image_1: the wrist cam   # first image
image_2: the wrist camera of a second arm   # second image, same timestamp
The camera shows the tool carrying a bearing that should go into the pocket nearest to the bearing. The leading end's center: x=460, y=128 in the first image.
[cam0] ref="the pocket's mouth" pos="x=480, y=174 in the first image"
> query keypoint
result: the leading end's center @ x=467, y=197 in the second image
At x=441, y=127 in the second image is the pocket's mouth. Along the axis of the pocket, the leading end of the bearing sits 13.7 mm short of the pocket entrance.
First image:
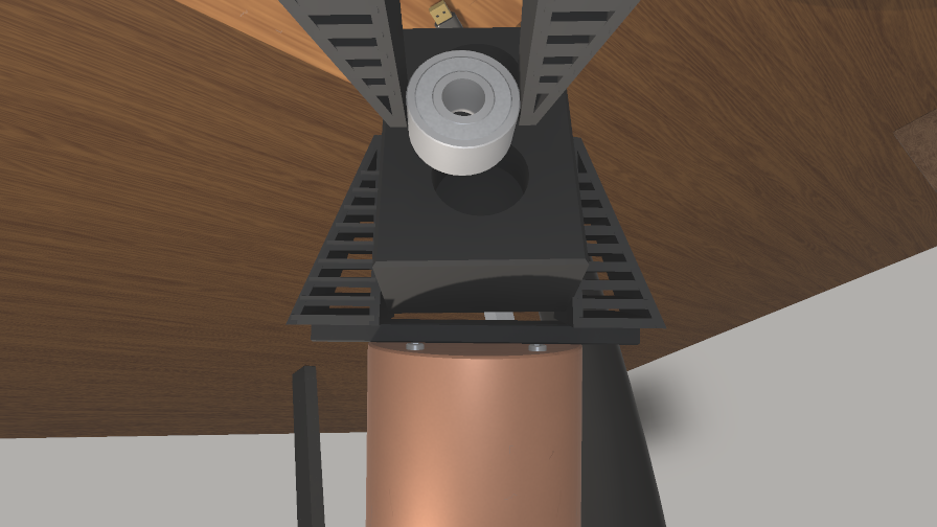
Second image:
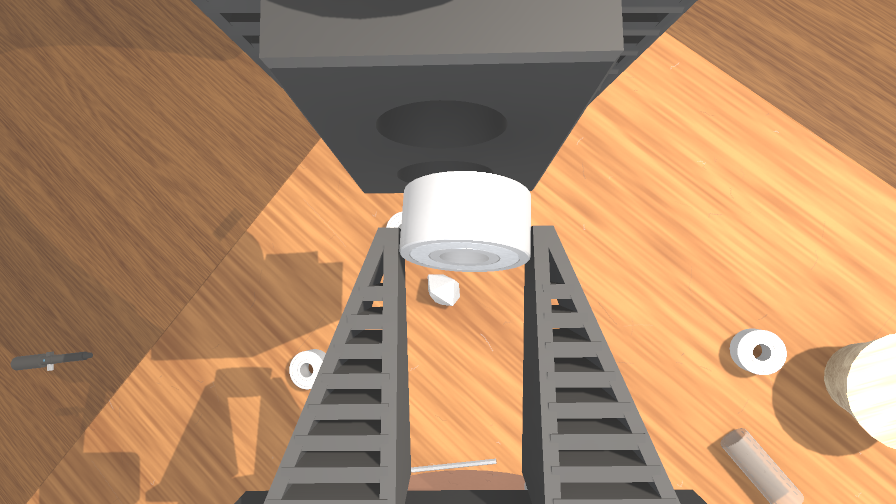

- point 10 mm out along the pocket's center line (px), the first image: x=480, y=150
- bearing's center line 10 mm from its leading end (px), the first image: x=462, y=105
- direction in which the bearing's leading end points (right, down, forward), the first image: [-0.06, 0.30, 0.95]
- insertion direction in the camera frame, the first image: [0.01, 0.43, 0.90]
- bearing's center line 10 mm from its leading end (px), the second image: x=464, y=243
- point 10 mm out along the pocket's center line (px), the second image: x=442, y=175
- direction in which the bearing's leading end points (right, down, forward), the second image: [0.05, -0.97, 0.24]
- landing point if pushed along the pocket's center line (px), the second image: x=466, y=134
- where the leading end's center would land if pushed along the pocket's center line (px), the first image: x=461, y=162

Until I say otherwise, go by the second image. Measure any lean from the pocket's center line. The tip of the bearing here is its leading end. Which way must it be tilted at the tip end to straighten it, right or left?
left

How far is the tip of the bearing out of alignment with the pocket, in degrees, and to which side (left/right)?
3 degrees, right

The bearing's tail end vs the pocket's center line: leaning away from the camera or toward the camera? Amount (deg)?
toward, 8°

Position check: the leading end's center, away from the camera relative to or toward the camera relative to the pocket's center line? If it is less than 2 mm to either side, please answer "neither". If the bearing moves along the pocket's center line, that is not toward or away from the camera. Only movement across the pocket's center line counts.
away

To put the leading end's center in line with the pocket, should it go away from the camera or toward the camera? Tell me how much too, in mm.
toward, 4.1 mm

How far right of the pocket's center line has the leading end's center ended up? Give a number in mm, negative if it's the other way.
+5.1

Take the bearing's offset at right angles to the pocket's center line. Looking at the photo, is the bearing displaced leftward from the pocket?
No

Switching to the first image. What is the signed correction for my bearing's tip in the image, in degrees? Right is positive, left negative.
4°
